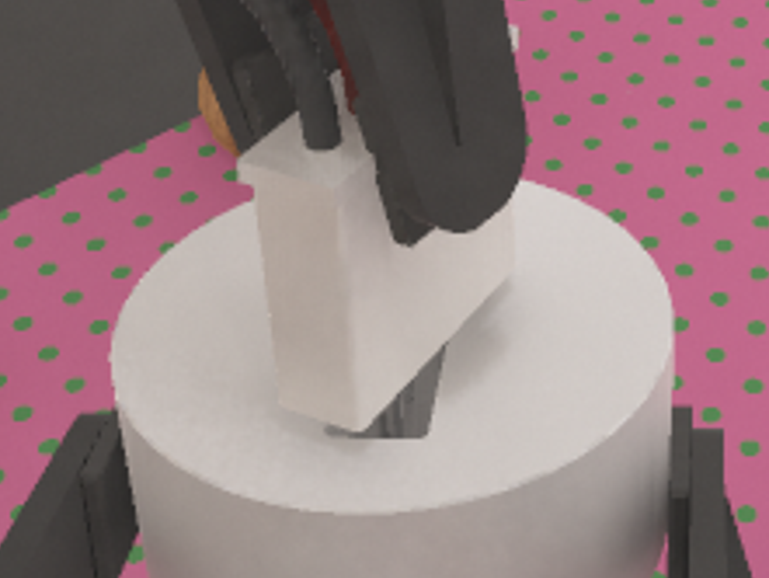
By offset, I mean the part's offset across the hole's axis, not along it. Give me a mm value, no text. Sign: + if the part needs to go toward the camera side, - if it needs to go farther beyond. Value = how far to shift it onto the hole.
-2.8

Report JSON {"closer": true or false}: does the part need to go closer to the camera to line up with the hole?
{"closer": false}

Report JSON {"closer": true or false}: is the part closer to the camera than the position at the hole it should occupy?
{"closer": true}

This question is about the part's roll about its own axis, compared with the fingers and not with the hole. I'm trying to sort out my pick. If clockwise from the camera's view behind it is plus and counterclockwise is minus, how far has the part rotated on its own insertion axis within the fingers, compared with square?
-12°

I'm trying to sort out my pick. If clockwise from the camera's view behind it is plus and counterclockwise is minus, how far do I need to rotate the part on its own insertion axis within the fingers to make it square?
12°

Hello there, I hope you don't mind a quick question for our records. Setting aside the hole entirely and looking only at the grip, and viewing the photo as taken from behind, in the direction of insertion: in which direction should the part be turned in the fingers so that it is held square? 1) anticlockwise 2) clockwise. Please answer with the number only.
2

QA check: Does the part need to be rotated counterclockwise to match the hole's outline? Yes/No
Yes

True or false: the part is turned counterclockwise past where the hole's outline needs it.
False

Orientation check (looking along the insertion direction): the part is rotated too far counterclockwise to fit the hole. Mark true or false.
False
